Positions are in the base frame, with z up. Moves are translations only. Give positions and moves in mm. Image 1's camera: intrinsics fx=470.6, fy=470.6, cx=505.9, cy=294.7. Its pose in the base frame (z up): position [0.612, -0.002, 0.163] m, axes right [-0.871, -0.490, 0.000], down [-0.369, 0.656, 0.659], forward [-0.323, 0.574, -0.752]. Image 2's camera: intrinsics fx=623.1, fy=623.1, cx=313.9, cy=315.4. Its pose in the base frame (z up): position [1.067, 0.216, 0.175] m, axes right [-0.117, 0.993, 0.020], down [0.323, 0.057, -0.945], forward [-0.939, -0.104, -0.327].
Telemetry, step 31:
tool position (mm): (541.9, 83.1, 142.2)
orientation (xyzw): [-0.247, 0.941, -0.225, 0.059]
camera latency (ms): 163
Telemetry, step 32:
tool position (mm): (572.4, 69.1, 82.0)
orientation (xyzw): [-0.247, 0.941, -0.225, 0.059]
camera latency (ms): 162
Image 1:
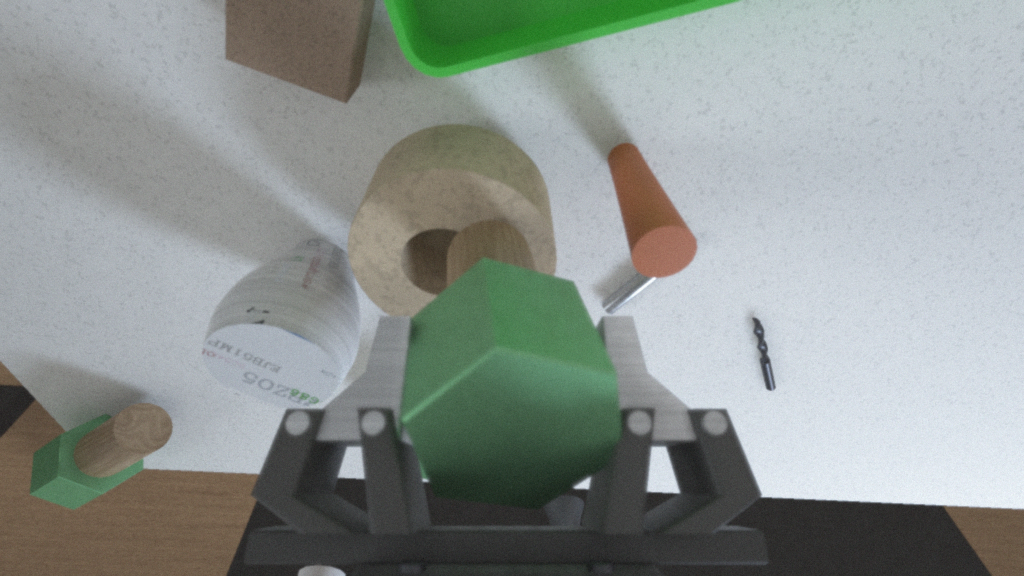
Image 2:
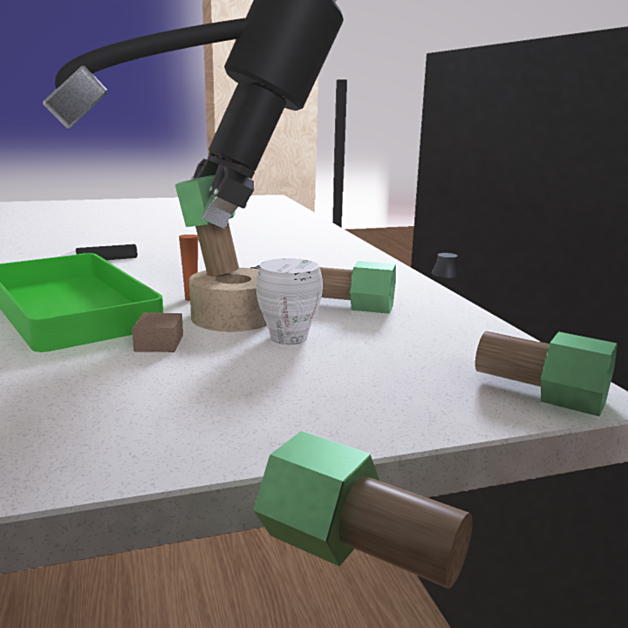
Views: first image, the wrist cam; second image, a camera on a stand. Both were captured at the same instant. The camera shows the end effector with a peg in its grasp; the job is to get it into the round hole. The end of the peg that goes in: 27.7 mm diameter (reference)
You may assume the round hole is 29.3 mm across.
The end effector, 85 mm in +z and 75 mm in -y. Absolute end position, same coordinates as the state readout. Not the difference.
(572.4, -5.9, 167.0)
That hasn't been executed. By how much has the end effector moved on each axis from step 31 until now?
(30.5, -14.0, -60.2)
